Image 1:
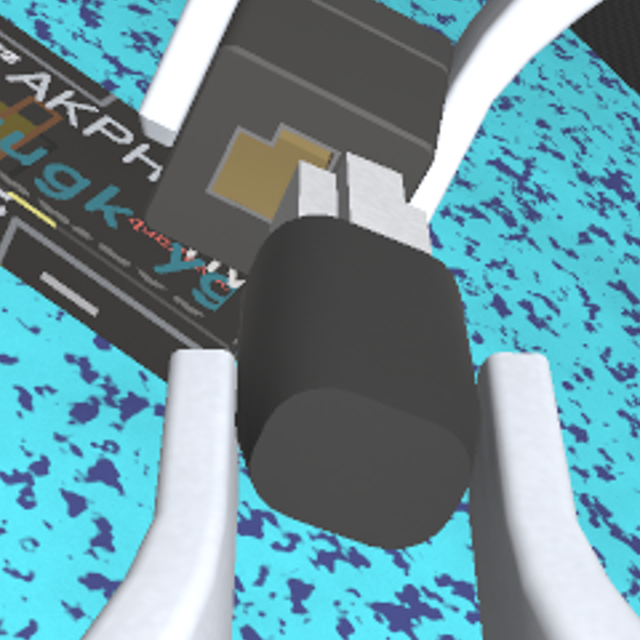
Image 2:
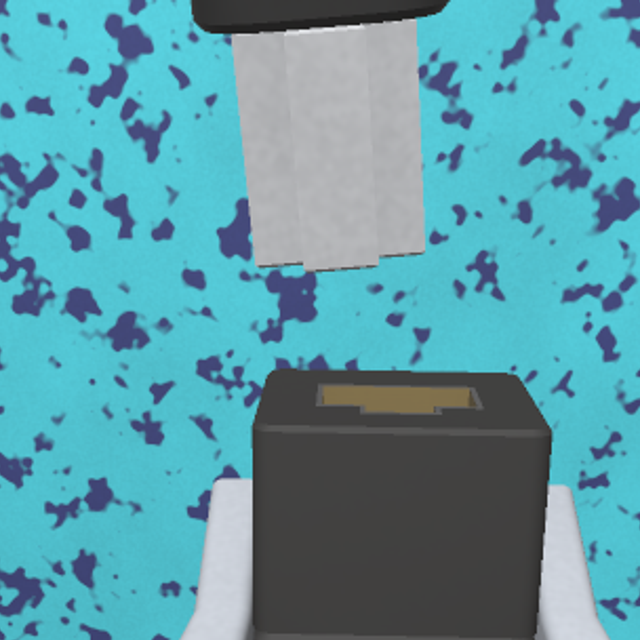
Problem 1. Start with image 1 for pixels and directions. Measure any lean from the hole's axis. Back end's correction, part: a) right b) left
b

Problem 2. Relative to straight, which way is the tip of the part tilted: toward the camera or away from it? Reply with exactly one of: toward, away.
away

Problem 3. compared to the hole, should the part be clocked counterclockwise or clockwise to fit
clockwise

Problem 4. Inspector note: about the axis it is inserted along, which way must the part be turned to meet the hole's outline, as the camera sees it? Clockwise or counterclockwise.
clockwise

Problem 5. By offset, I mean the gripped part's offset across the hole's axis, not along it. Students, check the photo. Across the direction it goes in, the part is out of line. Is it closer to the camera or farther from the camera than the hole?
Closer

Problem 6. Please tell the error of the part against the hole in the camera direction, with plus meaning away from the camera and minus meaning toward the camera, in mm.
-6 mm

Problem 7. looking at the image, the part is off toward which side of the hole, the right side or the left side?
the right side
